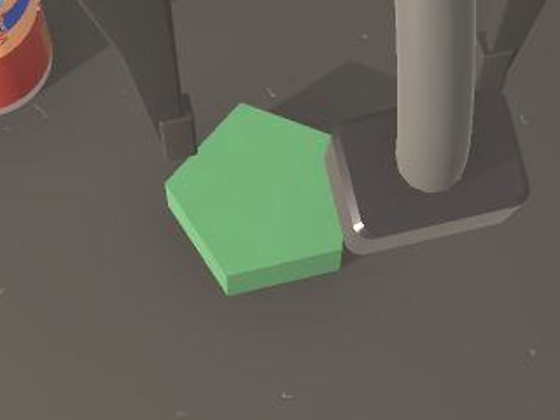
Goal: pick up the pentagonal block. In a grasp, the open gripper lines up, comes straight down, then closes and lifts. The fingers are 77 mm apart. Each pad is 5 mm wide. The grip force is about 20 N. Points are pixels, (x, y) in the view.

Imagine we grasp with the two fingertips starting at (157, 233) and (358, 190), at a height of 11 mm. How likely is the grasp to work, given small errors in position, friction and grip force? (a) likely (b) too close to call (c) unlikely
a
